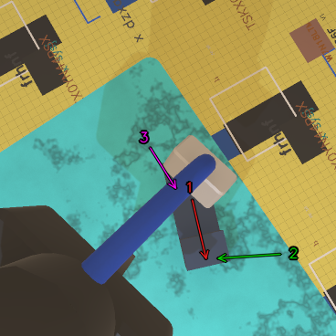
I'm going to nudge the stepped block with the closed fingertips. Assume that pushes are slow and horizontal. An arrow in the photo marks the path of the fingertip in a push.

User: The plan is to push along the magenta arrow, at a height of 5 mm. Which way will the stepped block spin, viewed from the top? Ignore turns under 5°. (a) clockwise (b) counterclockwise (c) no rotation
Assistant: c
